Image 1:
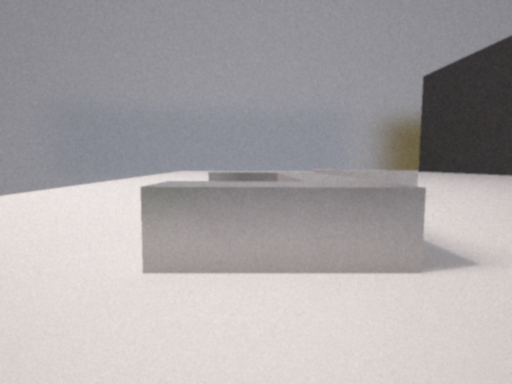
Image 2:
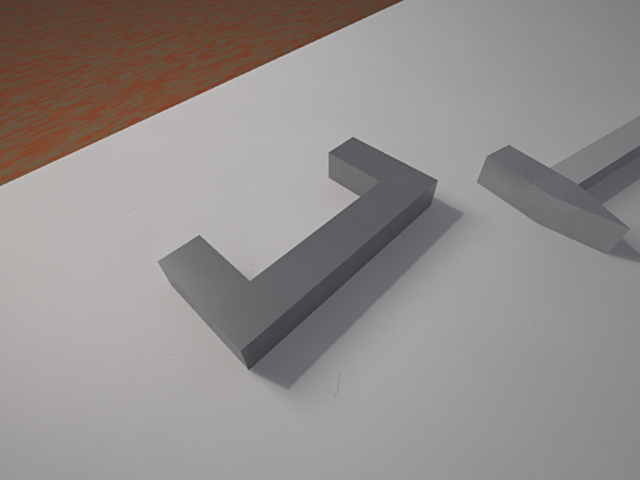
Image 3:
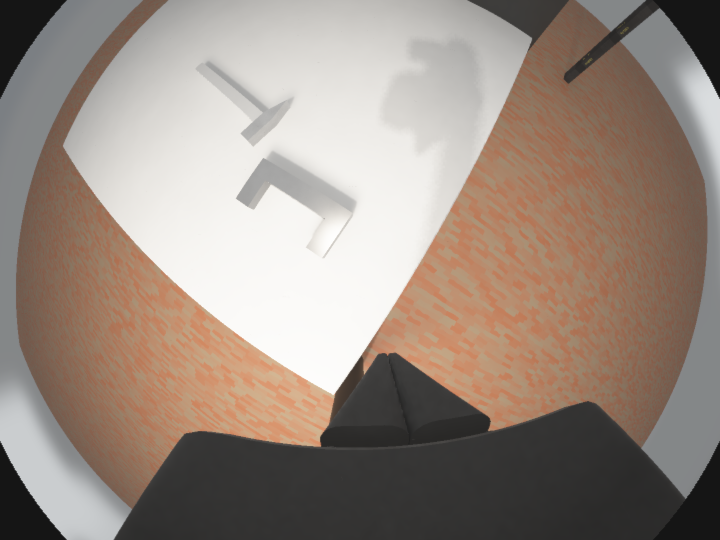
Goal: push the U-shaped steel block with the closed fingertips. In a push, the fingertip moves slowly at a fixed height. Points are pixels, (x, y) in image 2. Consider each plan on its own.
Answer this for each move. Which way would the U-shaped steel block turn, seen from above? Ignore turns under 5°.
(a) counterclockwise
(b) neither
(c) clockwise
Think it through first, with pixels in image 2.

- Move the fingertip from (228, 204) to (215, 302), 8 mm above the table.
Center of mass: (322, 238)
Looking along the push, its line passes 53 mm right of the center of mass.
Pushing on the right turns it counterclockwise.
Answer: a

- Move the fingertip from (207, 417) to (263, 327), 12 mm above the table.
Center of mass: (322, 238)
Looking along the push, its line passes 1 mm left of the center of mass.
That leaves almost no lever to turn it.
Answer: b

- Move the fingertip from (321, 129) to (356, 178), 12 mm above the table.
Center of mass: (322, 238)
Looking along the push, its line passes 36 mm left of the center of mass.
Pushing on the left turns it clockwise.
Answer: c

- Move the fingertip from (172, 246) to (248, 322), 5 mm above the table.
Center of mass: (322, 238)
Looking along the push, its line passes 57 mm right of the center of mass.
Pushing on the right turns it counterclockwise.
Answer: a

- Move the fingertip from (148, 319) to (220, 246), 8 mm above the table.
Center of mass: (322, 238)
Looking along the push, its line passes 45 mm left of the center of mass.
Pushing on the left turns it clockwise.
Answer: c

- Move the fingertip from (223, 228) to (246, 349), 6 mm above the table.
Center of mass: (322, 238)
Looking along the push, its line passes 50 mm right of the center of mass.
Pushing on the right turns it counterclockwise.
Answer: a

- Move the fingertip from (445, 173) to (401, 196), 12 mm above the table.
Center of mass: (322, 238)
Looking along the push, its line passes 1 mm left of the center of mass.
That leaves almost no lever to turn it.
Answer: b

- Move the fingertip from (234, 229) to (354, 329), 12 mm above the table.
Center of mass: (322, 238)
Looking along the push, its line passes 29 mm right of the center of mass.
Pushing on the right turns it counterclockwise.
Answer: a
